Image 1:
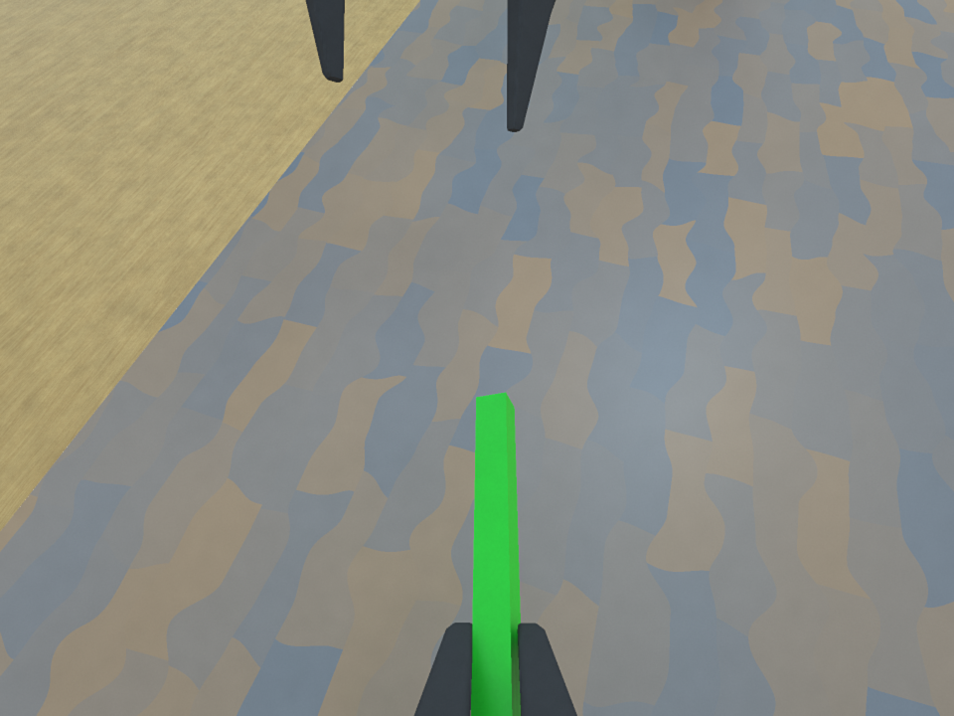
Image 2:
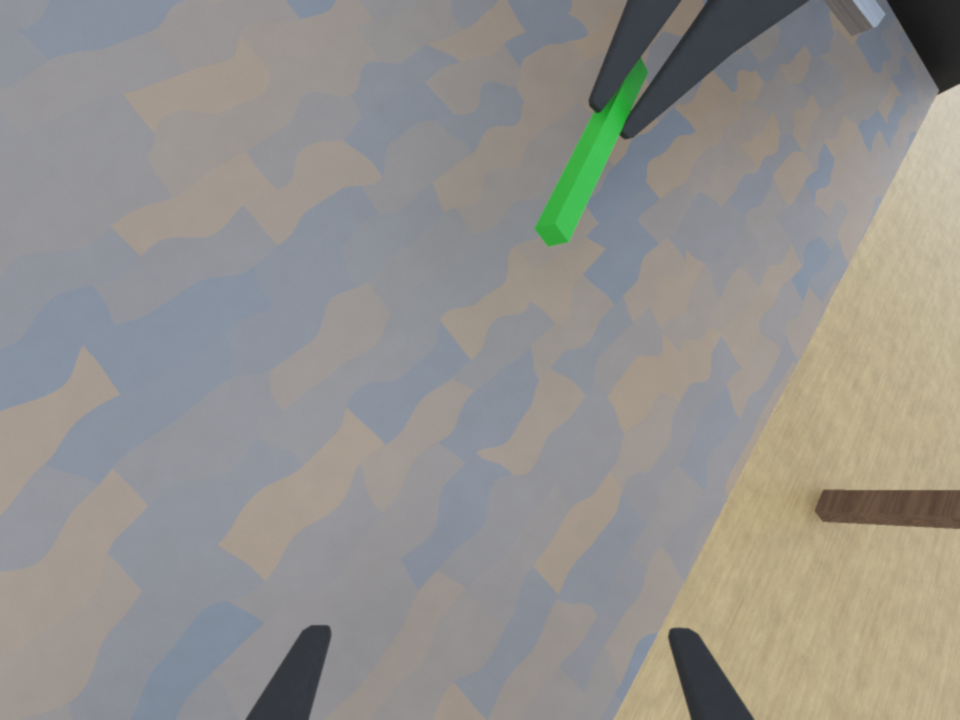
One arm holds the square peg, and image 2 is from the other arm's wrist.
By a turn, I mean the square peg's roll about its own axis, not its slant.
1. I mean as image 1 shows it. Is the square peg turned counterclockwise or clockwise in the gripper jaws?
Counterclockwise
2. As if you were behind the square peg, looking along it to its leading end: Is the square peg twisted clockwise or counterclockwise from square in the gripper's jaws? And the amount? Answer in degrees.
Counterclockwise, 17.3 deg
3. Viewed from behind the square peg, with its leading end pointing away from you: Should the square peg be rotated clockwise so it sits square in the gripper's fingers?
Yes
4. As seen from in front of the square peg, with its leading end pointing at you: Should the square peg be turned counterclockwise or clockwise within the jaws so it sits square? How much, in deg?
Counterclockwise, 17.3 deg
